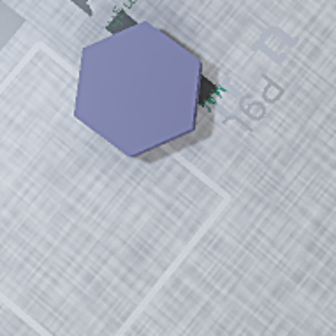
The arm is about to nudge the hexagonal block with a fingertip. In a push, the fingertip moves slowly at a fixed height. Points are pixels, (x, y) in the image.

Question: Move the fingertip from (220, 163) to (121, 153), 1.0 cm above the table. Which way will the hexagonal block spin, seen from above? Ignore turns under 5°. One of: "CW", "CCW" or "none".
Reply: CW

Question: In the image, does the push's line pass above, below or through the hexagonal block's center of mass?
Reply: Below it

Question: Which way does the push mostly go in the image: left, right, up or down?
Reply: left
